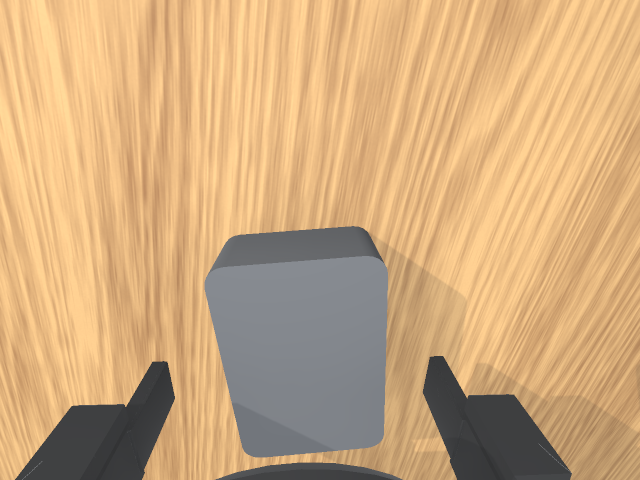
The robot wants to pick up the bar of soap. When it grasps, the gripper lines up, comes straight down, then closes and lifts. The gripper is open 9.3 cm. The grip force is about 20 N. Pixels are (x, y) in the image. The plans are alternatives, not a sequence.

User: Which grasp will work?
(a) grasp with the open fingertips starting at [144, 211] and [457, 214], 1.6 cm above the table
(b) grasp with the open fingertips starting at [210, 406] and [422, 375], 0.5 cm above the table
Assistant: (b)

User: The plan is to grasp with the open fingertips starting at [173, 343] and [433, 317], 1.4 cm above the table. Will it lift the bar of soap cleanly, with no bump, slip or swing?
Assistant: Yes

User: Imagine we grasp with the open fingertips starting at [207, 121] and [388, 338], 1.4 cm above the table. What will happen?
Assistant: A finger hits the bar of soap on the way in.
